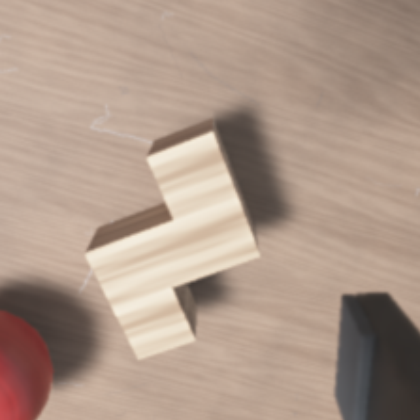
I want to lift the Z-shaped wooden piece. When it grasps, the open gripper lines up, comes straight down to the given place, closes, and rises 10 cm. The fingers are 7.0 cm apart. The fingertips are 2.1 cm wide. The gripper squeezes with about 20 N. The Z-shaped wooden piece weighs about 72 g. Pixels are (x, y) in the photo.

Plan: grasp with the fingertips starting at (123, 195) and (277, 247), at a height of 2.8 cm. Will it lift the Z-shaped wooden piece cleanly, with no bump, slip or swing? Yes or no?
Yes
